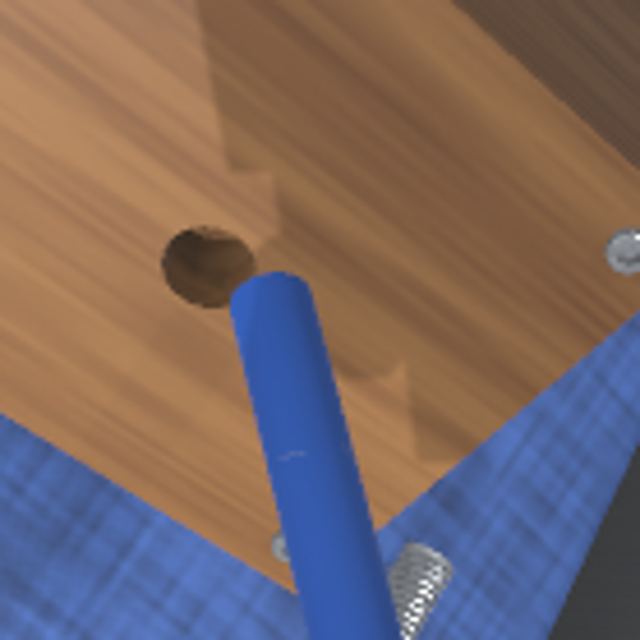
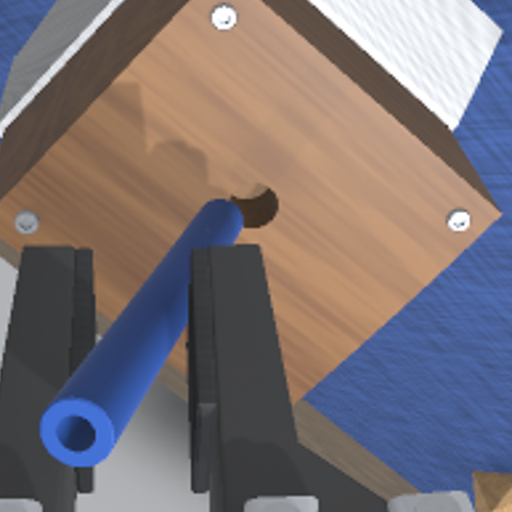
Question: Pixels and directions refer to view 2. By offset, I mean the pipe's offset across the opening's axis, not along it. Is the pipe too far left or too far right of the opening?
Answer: left

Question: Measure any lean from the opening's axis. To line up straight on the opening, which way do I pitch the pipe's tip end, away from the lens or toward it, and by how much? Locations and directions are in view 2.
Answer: Toward the lens, 16°

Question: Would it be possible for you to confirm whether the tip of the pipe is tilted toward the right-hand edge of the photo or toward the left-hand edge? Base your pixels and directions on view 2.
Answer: It is tilted toward the right-hand edge.

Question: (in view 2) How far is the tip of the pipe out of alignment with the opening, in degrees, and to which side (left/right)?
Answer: 11 degrees, right

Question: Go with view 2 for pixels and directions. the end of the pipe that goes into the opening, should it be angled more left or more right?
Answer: left
